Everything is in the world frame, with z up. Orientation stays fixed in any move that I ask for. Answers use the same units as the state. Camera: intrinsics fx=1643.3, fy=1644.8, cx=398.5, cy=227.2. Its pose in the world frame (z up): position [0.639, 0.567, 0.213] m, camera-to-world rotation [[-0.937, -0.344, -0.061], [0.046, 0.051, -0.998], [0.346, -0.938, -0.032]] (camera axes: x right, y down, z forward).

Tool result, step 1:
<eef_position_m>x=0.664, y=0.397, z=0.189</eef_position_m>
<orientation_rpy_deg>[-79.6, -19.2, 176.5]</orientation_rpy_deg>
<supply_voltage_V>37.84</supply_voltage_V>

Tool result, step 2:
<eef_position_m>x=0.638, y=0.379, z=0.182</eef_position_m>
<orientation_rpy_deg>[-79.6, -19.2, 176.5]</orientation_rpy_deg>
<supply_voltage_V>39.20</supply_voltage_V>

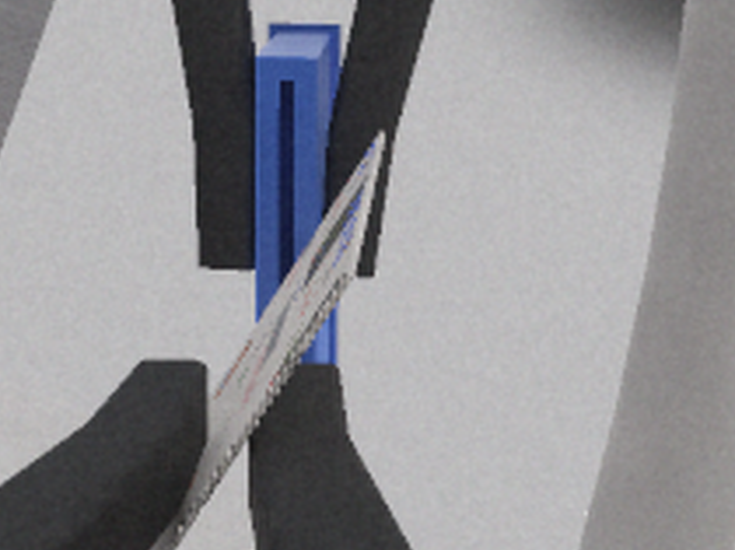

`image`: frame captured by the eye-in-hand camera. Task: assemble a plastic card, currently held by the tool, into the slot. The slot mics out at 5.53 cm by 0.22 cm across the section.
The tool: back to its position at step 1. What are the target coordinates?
x=0.664, y=0.397, z=0.189
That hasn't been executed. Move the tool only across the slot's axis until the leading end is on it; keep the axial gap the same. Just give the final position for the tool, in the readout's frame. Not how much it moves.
x=0.639, y=0.379, z=0.184
